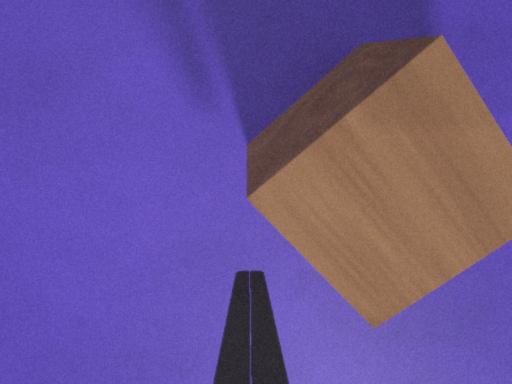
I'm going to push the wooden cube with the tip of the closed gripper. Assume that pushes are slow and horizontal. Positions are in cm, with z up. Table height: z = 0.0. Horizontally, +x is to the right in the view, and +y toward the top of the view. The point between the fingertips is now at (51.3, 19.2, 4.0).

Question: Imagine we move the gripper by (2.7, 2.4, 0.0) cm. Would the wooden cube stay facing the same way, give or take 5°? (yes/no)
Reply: yes

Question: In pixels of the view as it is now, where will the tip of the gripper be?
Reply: (321, 219)

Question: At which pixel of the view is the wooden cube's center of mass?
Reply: (367, 171)
